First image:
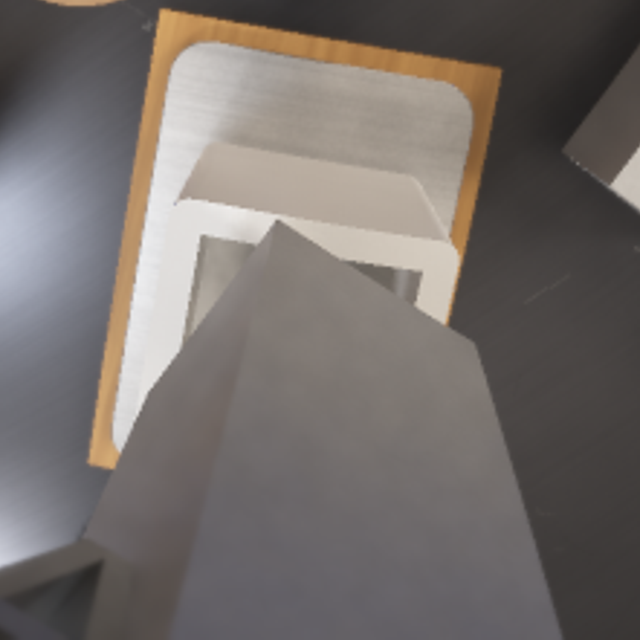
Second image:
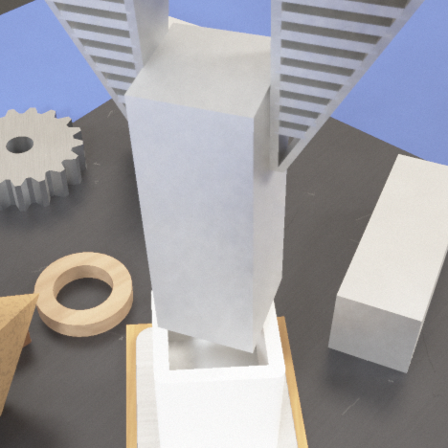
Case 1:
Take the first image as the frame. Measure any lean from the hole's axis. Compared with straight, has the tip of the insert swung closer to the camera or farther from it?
closer

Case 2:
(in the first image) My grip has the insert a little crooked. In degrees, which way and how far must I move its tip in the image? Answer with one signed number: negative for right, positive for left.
3°

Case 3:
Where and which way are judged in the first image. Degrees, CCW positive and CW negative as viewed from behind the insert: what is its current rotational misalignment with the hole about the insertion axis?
-24°

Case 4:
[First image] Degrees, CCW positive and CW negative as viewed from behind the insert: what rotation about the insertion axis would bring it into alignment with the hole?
24°

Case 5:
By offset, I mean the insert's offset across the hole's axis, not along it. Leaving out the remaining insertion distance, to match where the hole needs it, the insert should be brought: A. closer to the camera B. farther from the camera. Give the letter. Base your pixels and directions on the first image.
B

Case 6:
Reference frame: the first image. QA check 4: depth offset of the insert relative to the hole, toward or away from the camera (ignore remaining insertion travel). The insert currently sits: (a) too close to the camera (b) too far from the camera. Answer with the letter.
a

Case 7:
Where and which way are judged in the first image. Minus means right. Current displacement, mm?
-2.3 mm

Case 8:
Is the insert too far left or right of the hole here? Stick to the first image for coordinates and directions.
right

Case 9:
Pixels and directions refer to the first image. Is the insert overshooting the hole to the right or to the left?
right
